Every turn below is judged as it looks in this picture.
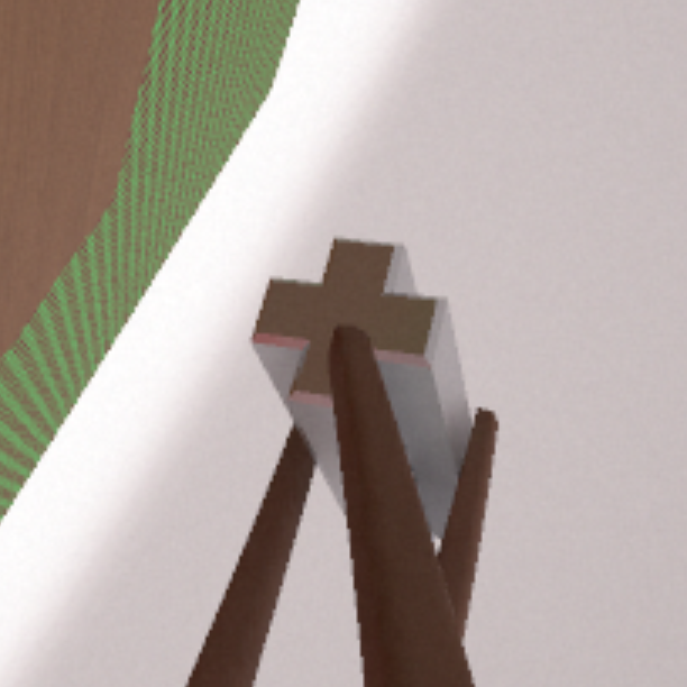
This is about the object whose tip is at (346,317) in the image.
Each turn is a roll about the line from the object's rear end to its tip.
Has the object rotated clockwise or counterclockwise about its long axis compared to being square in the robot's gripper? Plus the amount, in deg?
5° counterclockwise

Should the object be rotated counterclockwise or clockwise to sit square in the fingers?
clockwise
